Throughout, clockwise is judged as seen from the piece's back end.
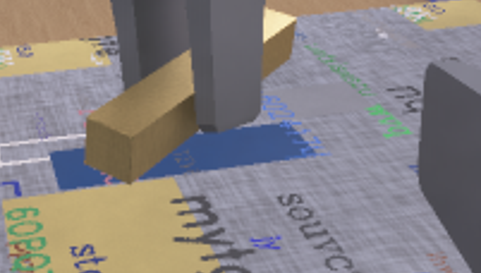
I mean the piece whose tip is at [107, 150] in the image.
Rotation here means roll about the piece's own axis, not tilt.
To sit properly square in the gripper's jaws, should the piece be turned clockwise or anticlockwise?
clockwise
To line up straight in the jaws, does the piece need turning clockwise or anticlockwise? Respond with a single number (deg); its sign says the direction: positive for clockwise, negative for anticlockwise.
+19
